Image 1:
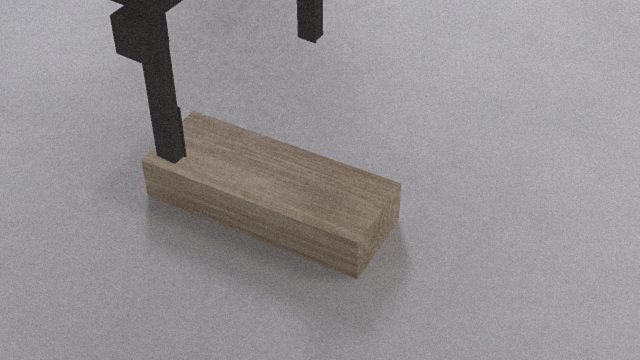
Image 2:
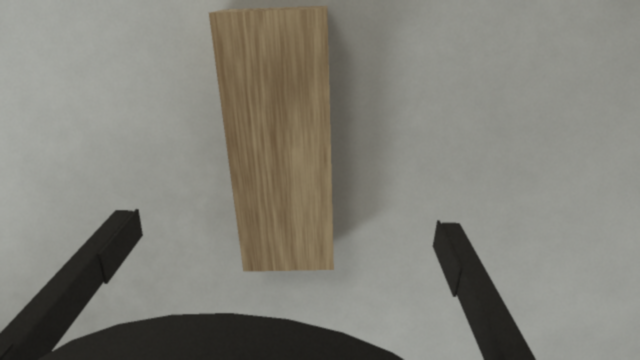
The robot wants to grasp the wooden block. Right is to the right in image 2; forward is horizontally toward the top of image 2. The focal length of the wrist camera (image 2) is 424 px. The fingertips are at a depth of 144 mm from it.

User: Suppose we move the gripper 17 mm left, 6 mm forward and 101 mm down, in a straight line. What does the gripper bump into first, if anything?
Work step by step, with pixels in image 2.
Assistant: Path of the gripper's tip: (287, 227) to (272, 122)
Height above the table: 77 mm to -24 mm
After 79 mm, a finger hits the table at (374, 152).
Answer: The table

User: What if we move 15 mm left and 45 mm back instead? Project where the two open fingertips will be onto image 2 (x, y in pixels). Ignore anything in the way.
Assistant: (123, 322) and (382, 332)

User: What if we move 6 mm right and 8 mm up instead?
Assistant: (149, 235) and (457, 247)

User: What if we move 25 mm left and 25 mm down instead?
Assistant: (102, 189) and (355, 198)

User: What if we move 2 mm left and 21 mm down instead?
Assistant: (157, 193) and (415, 203)

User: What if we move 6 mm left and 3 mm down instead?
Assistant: (128, 216) and (415, 227)

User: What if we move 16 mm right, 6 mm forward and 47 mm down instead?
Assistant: (218, 155) and (447, 163)
